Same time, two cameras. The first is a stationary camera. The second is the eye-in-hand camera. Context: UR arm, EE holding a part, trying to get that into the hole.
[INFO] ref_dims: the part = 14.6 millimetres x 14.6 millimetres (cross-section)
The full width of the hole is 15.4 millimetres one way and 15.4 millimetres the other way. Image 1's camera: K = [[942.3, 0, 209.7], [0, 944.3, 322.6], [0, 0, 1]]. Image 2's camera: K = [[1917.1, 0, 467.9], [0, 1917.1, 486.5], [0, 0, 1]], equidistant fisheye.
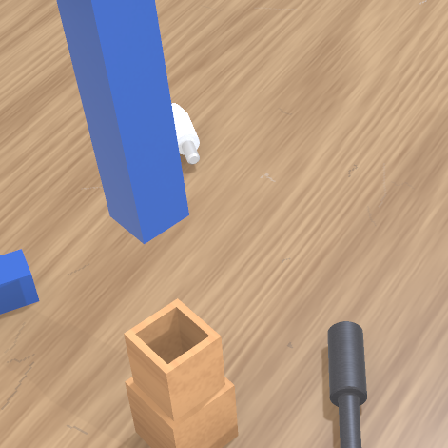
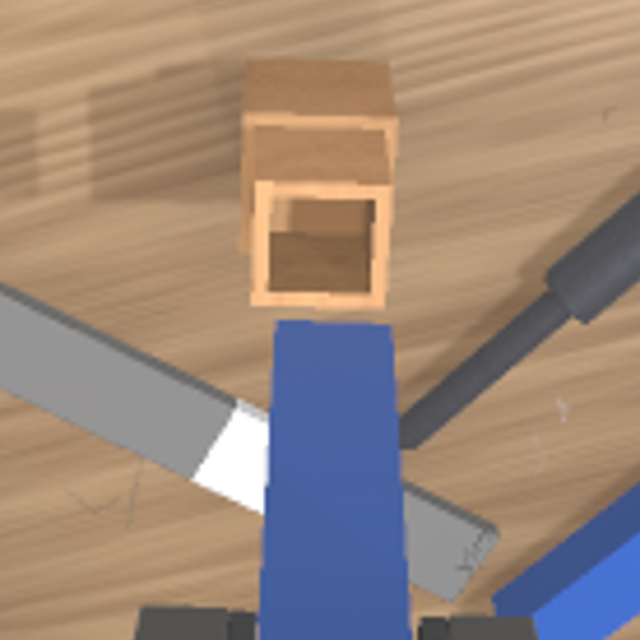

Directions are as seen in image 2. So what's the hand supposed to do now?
Move the part 2.5 mm away from the viewer. Then slide it straight in.
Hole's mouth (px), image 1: (172, 334)
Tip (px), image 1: (149, 215)
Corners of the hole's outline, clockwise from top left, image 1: (135, 333), (176, 306), (209, 335), (167, 364)
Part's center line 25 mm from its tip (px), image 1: (133, 137)
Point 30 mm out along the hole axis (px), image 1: (161, 262)
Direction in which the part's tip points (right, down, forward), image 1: [0.10, 0.65, 0.76]
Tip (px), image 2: (331, 373)
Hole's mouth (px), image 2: (321, 246)
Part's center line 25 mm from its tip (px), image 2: (331, 471)
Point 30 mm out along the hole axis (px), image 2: (326, 337)
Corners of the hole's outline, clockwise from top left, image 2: (270, 197), (375, 199), (370, 294), (267, 291)
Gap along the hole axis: 45.0 mm
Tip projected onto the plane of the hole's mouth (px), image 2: (321, 230)
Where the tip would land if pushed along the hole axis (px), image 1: (166, 330)
